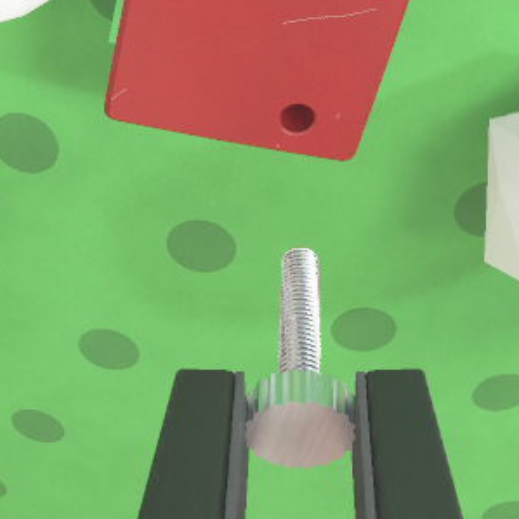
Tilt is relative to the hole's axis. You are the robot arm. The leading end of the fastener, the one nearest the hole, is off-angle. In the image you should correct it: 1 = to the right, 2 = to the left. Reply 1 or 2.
2
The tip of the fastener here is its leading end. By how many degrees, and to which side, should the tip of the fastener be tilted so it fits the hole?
4° to the left
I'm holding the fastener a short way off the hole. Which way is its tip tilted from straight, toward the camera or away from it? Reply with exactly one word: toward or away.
away
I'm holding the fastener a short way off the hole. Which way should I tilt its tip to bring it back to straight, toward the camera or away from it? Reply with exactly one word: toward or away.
toward
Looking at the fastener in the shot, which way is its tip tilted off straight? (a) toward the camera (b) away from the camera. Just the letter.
b
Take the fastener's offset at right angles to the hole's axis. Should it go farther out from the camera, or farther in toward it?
Farther out from the camera, 2.9 mm.
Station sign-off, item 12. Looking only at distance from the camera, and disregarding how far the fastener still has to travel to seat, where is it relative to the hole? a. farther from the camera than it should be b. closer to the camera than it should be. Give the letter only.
b
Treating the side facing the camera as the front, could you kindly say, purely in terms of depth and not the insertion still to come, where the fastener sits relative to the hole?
In front of it
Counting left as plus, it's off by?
2.6 mm
